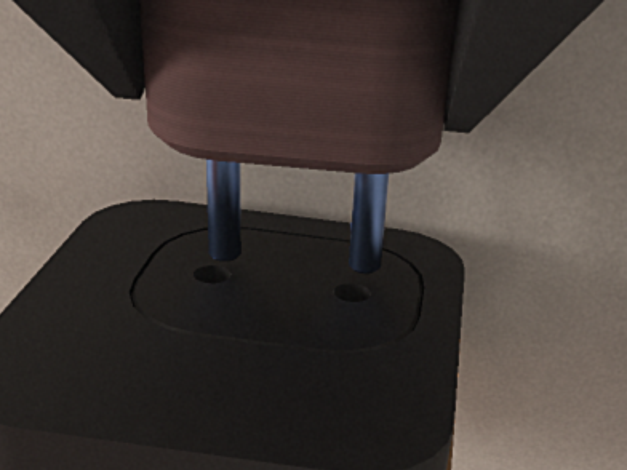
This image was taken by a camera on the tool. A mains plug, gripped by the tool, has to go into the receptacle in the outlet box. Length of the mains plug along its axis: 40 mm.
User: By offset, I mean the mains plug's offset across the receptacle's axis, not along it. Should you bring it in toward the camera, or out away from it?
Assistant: In toward the camera
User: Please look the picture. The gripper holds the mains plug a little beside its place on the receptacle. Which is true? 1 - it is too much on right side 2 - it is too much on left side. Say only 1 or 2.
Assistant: 1
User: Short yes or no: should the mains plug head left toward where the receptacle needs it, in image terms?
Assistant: Yes
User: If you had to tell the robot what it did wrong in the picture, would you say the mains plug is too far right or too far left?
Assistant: I'd say it's too far right.
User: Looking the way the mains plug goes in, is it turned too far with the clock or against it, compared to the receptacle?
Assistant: Against it
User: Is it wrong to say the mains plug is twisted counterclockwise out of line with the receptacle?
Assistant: No
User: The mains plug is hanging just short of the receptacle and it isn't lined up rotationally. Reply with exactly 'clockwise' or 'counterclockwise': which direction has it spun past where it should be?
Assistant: counterclockwise
